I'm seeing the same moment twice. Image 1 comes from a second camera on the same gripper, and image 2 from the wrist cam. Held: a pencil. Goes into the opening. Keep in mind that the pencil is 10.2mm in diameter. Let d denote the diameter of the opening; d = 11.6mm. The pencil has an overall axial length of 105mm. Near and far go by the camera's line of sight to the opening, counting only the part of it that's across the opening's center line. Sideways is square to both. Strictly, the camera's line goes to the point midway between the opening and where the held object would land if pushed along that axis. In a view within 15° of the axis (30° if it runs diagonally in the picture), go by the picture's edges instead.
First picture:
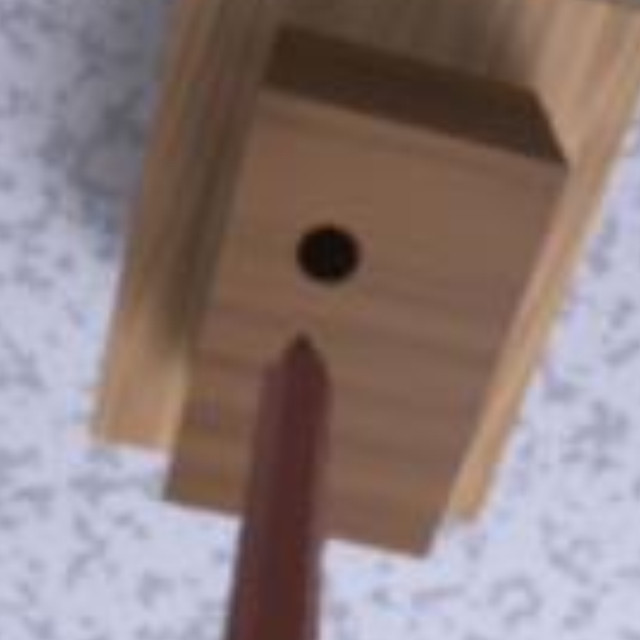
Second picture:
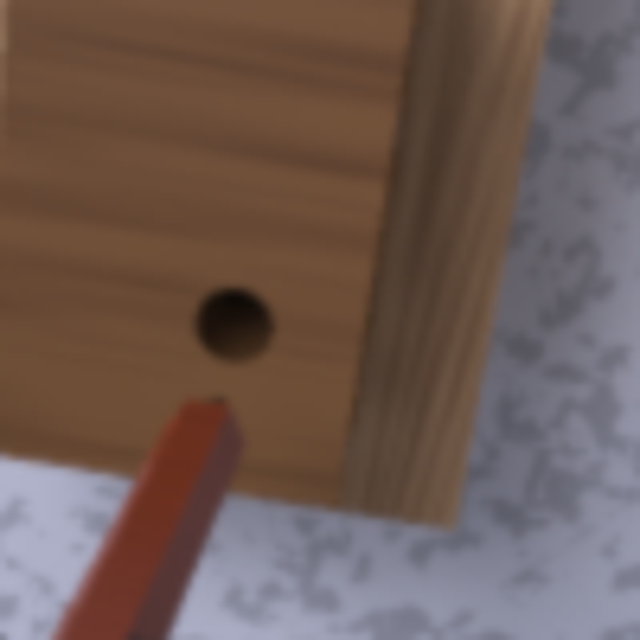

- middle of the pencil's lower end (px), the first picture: (302, 336)
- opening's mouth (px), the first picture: (328, 255)
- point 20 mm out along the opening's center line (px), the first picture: (324, 305)
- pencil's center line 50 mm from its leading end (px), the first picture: (282, 536)
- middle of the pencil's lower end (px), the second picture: (221, 400)
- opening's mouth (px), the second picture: (234, 325)
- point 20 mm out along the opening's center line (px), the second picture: (212, 369)
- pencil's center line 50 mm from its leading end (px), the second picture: (142, 569)
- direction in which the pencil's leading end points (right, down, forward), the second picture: [0.00, -0.35, 0.94]
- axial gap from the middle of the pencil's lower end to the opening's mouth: 31.9 mm
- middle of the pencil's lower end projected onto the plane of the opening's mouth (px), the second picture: (255, 327)
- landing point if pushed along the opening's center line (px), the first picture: (311, 252)

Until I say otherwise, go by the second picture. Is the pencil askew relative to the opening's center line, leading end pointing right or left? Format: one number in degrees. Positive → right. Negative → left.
0.0
